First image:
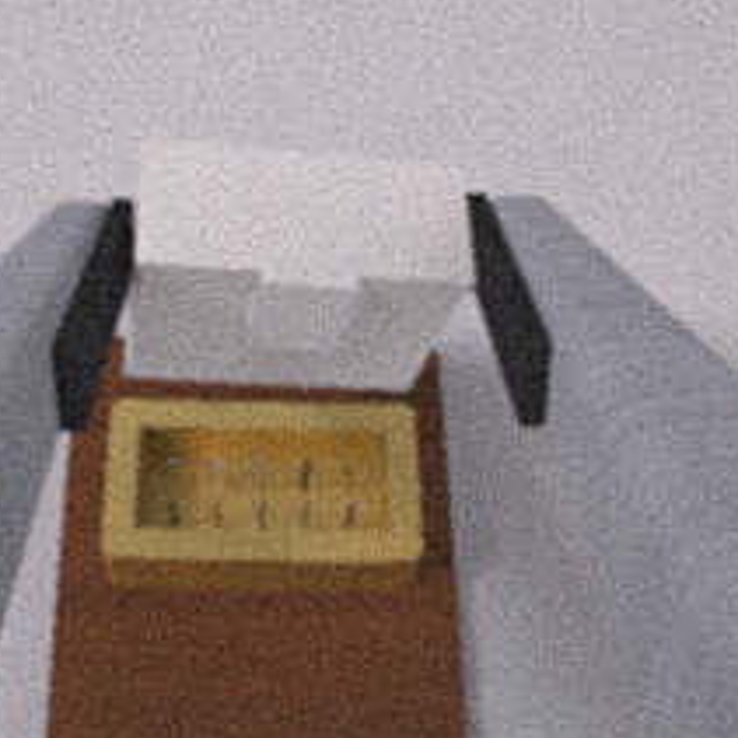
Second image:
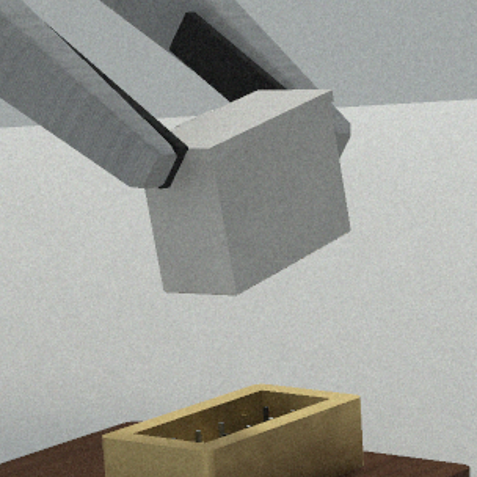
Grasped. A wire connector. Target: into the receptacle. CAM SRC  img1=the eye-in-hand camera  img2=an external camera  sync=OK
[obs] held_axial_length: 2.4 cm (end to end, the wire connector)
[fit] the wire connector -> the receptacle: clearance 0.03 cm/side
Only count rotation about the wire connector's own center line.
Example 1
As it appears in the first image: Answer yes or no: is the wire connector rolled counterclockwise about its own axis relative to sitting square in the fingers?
Yes
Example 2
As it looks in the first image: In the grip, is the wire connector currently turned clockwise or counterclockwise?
Counterclockwise
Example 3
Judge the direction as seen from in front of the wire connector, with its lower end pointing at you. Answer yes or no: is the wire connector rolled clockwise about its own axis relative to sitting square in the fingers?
Yes
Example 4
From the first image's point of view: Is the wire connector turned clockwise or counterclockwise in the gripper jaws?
Counterclockwise
